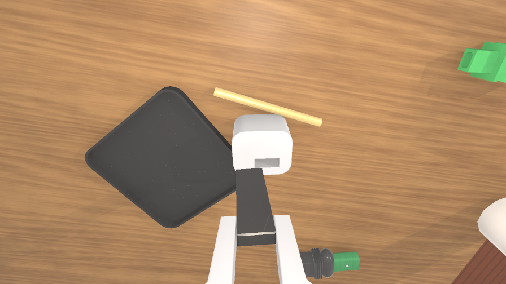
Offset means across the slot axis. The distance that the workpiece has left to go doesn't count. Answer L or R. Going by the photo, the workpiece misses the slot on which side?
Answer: L
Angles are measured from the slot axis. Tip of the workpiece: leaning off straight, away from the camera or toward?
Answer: Away
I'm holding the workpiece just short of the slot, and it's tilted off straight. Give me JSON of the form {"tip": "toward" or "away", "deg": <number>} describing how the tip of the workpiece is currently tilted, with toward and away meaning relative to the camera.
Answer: {"tip": "away", "deg": 5.4}
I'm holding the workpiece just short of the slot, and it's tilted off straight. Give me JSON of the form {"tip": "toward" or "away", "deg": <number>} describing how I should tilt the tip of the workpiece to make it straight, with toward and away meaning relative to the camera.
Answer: {"tip": "toward", "deg": 5.4}
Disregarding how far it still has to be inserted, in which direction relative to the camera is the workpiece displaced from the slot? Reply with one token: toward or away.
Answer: toward
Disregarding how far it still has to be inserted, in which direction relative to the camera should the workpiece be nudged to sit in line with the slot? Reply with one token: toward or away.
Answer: away
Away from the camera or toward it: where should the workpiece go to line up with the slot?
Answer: Away from it
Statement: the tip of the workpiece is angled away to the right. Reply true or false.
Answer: false
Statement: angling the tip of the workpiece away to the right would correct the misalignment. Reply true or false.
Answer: true
